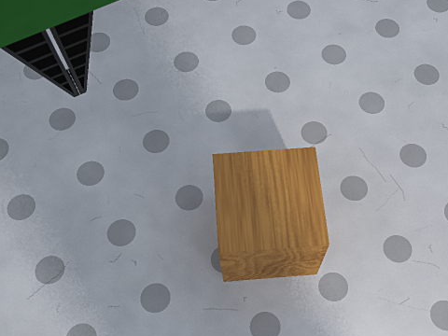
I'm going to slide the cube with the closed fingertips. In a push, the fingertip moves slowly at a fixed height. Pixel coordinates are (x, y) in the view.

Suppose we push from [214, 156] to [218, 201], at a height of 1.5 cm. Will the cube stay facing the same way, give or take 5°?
No.
